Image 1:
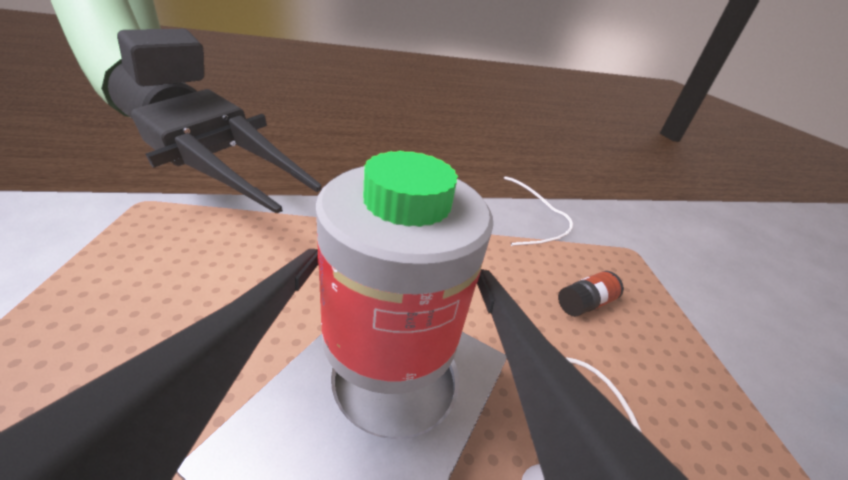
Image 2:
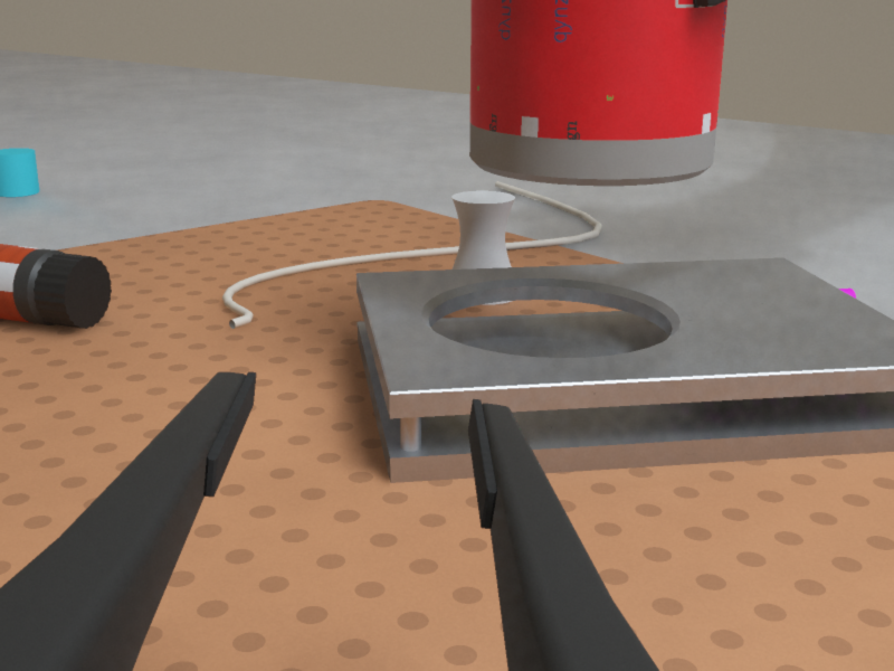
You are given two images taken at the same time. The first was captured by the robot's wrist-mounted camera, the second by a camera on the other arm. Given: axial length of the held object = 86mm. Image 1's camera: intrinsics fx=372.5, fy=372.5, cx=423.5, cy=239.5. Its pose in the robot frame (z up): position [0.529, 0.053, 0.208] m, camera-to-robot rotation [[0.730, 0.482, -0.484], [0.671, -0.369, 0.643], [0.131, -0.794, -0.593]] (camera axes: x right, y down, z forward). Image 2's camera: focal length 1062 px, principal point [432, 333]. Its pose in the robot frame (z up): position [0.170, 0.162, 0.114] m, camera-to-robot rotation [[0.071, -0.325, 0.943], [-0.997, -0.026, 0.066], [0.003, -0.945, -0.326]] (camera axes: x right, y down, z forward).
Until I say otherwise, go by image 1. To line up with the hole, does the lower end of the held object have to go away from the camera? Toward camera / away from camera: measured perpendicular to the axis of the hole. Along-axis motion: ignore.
yes
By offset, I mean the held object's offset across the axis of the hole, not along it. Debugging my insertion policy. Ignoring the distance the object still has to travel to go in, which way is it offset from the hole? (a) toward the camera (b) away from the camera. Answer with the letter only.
a
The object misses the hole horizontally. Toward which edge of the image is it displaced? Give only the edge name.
left
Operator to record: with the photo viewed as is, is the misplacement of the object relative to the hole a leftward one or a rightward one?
Leftward
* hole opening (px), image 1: [396, 373]
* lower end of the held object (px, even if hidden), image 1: [390, 334]
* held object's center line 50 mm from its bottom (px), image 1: [401, 253]
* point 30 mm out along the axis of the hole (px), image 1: [401, 339]
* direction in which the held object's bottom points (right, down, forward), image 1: [-0.13, 0.79, 0.59]
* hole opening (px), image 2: [549, 313]
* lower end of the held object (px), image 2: [589, 164]
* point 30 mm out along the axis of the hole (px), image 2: [553, 207]
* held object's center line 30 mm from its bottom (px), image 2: [595, 47]
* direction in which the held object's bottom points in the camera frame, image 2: [0.00, 0.95, 0.32]
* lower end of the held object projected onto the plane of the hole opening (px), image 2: [581, 314]
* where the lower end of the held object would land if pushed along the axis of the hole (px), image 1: [384, 383]
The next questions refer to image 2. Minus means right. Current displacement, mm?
-8.9 mm
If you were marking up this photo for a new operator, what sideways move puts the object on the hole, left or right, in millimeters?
Left, 8.9 mm
